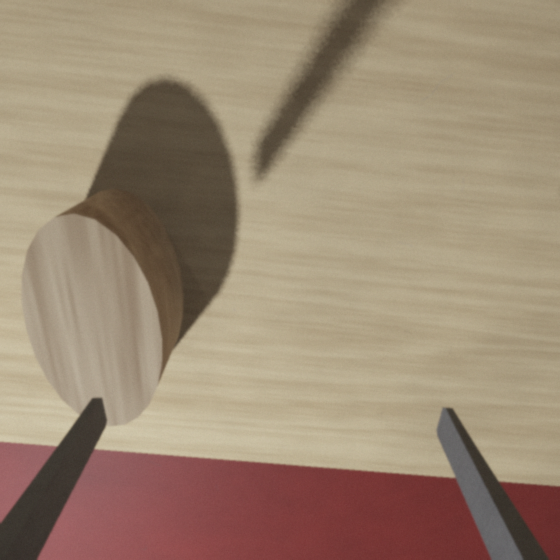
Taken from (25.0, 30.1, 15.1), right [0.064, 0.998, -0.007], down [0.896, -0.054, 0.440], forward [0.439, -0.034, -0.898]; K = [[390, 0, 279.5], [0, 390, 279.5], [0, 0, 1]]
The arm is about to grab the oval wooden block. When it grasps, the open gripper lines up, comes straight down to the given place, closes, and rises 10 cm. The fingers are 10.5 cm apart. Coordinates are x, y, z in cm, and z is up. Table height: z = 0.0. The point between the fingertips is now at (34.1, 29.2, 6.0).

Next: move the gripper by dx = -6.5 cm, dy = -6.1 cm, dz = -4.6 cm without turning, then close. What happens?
It slips out as the fingers close.

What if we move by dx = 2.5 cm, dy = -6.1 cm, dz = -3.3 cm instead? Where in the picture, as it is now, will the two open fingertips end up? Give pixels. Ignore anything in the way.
(9, 401) and (259, 409)

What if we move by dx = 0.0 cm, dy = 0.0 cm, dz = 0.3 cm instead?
(100, 416) and (442, 425)

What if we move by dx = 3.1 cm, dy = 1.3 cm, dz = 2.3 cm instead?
(143, 542) and (499, 552)

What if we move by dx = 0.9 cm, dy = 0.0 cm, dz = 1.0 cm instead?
(98, 457) and (448, 467)
